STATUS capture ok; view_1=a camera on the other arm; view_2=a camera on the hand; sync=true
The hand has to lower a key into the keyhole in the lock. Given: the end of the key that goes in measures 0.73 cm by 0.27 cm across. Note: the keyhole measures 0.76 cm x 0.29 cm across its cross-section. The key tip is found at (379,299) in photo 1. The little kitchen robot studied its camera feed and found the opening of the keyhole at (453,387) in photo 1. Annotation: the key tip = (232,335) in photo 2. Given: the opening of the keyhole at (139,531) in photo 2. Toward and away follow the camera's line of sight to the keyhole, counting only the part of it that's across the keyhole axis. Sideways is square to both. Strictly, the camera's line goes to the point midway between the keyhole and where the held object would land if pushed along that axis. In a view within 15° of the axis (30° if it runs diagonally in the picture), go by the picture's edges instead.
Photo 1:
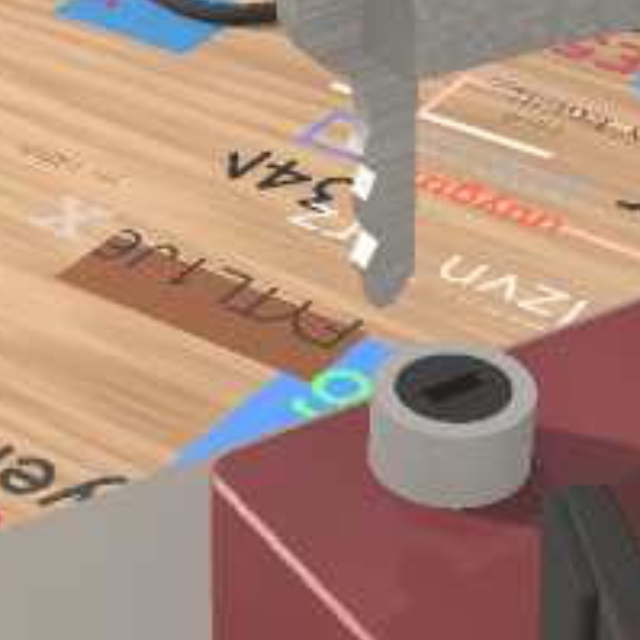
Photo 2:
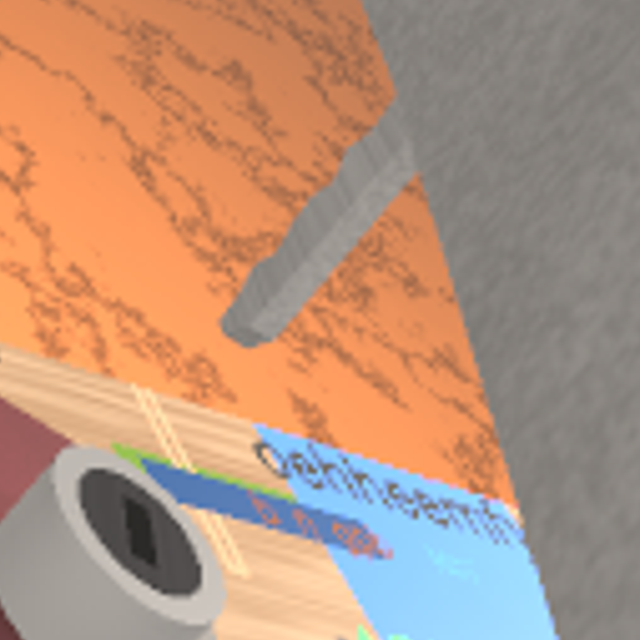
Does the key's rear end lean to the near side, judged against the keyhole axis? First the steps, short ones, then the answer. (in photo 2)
If it were straight, the key would be seen about 69° from end-on
It's seen about 70° from end-on
Its rear end leans 70 - 69 = 1° to the far side, so its tip points to the near side
Answer: No
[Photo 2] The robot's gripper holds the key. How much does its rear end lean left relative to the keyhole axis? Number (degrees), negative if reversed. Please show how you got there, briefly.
Tip at (232,335)
20 mm back along its center line: (372,169)
If it were straight, that would be at (374,173)
The difference has a component of 3.9 px left
At about 12.04 px/mm, that's 3.9 / 12.04 = 0.3 mm
Its rear end leans asin(0.3 / 20) = 1° that way, so its tip points right
Answer: 1
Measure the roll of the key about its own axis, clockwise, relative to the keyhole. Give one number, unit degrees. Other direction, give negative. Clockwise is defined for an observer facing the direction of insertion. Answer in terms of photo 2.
-1
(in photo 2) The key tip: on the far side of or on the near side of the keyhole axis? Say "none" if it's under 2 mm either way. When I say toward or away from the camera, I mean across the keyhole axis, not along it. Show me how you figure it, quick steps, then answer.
Photo 2: tip at (232,335), keyhole at (139,531)
Photo 1: tip at (379,299), keyhole at (453,387)
Let g be the gap along the axis, d the offset away from photo 2's camera, and s the offset to the right in photo 2
s ≈ -5.0 mm
In photo 2 it looks 17.9 mm out along the axis: 0.89 g + 0.46 d + 0.01 s = 17.9
In photo 1 it looks -8.5 mm across the axis (right is positive): -0.99 d - 0.16 s = -8.5
Solving: g = 15.3 mm, d = 9.4 mm
Answer: Far side
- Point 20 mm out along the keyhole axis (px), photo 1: (464,235)
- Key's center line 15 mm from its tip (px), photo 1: (379,178)
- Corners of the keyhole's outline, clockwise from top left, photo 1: (418,391), (473,371), (488,384), (433,404)
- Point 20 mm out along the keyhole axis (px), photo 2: (284,368)
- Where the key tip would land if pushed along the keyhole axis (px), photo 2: (129,453)
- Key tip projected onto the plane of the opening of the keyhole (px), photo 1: (374,416)
